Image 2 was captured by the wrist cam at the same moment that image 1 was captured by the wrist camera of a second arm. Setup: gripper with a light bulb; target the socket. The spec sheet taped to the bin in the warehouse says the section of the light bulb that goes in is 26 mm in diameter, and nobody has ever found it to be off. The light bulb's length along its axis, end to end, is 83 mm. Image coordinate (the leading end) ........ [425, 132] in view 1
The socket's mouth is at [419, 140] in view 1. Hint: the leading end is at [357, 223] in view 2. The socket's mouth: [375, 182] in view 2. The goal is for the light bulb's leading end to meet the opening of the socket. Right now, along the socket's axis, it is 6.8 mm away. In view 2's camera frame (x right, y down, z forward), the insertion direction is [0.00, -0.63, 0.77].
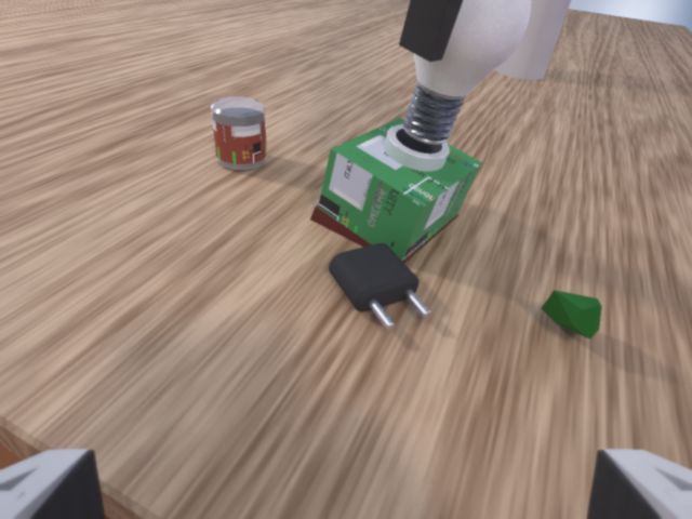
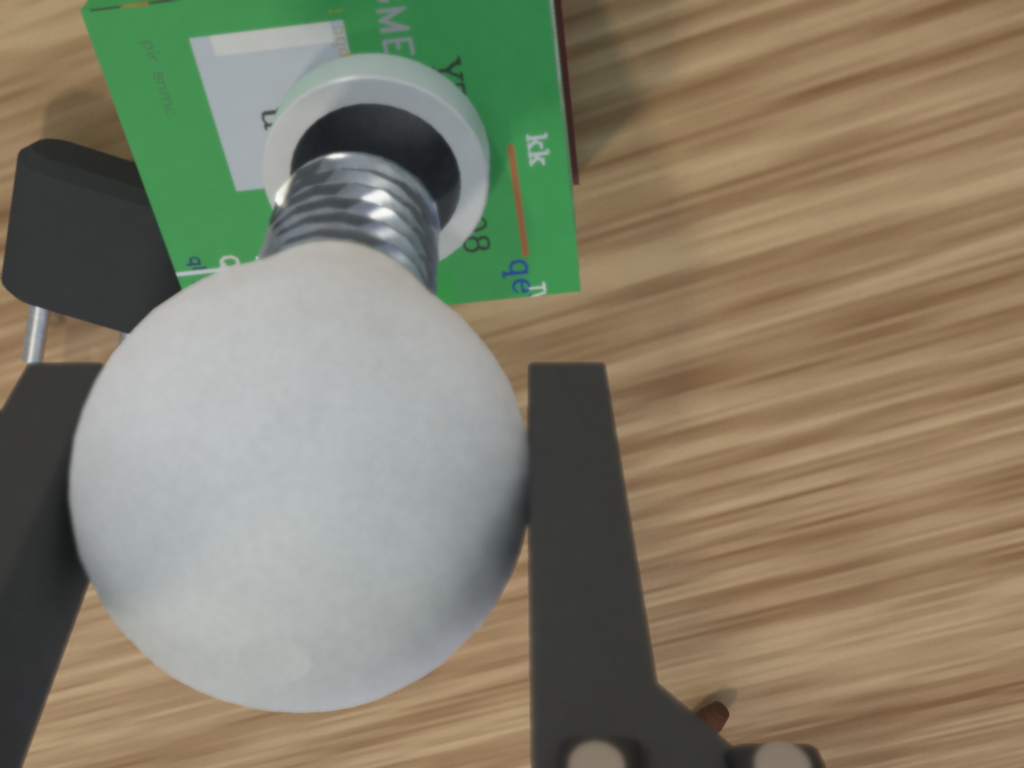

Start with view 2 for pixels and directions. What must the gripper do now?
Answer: Shift the light bulb 1.6 mm to the right and 3.7 mm toward the viewer. Then guide it straight in.
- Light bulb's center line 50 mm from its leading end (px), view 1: [461, 32]
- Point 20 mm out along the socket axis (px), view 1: [431, 105]
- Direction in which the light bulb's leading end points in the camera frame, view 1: [-0.21, 0.71, 0.67]
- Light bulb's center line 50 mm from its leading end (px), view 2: [316, 440]
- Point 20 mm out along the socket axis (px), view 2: [363, 252]
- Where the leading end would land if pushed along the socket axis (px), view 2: [362, 200]
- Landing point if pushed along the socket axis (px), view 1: [420, 144]

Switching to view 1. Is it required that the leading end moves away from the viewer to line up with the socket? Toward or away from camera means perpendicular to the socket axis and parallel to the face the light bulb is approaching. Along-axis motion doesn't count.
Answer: Yes

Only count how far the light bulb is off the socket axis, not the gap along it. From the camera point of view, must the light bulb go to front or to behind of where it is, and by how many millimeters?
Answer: To behind, 3.7 mm
